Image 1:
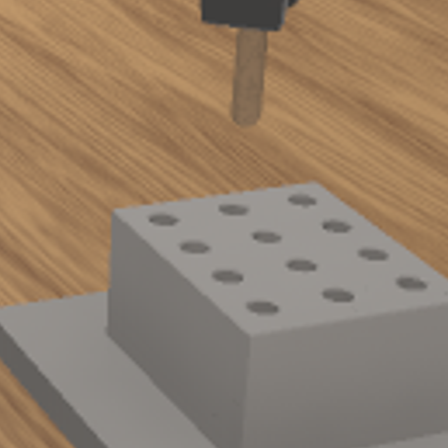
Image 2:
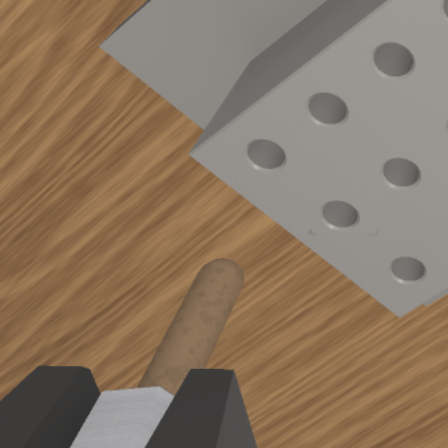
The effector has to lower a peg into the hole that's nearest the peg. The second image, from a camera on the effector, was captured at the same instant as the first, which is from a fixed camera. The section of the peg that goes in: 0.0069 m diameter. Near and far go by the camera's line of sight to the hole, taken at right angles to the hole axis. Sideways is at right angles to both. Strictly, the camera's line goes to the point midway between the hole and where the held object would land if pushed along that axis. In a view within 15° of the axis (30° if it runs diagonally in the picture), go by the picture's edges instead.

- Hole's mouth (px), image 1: (228, 275)
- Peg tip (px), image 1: (244, 126)
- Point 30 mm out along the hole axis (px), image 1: (237, 157)
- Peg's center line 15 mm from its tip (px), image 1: (250, 62)
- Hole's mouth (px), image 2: (326, 110)
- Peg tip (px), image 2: (227, 265)
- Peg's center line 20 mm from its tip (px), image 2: (175, 370)
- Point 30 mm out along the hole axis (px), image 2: (276, 214)
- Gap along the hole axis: 39.7 mm
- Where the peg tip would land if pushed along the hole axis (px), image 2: (303, 118)
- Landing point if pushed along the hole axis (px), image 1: (232, 285)
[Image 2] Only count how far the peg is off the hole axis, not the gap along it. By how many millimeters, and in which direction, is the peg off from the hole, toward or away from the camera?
4.1 mm away from the camera
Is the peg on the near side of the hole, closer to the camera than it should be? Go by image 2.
No
